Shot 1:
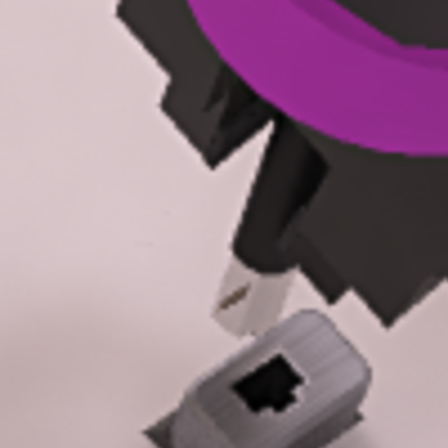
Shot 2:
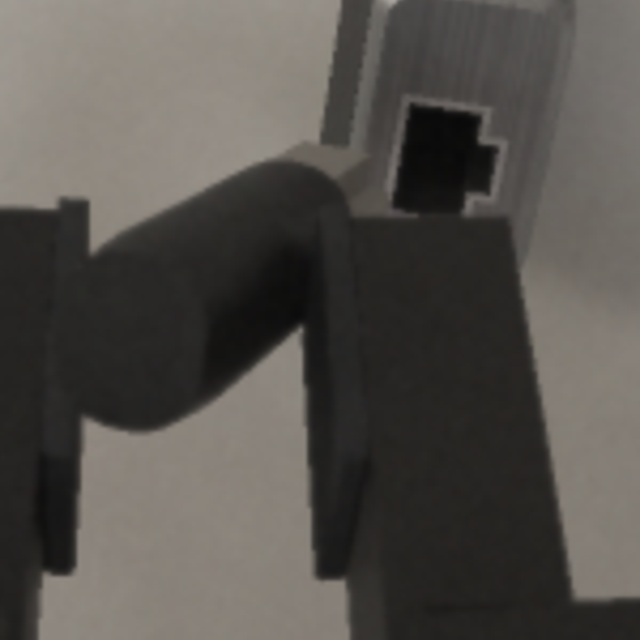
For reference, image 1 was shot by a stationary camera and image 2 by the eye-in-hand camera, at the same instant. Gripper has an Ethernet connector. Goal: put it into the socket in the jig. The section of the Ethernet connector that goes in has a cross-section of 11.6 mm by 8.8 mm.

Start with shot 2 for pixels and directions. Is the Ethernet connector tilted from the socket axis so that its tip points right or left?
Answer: right
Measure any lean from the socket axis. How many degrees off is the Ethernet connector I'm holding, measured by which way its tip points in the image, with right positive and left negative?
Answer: 11°
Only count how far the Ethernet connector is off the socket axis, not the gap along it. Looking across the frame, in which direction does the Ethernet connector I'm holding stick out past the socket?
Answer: To the left.
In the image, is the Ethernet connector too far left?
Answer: Yes
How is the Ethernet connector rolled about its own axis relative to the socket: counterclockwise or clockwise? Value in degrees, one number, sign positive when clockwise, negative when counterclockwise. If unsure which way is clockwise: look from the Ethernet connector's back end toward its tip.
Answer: -3
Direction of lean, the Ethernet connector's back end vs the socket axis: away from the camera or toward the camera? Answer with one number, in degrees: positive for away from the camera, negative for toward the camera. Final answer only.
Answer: -18
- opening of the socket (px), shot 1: (267, 383)
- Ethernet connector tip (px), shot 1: (243, 317)
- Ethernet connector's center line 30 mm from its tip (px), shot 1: (290, 187)
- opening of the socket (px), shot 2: (436, 162)
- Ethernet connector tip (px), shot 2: (329, 206)
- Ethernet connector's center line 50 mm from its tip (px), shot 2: (141, 334)
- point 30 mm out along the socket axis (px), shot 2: (420, 330)
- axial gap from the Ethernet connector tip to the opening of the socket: 11 mm
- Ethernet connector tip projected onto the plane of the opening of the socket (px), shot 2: (340, 152)
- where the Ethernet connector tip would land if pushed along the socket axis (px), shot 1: (231, 347)
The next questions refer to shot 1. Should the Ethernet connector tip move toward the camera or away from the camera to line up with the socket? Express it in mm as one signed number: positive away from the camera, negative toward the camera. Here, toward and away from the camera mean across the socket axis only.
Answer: -4
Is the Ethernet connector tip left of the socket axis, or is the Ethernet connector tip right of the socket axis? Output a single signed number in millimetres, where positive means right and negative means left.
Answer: -9
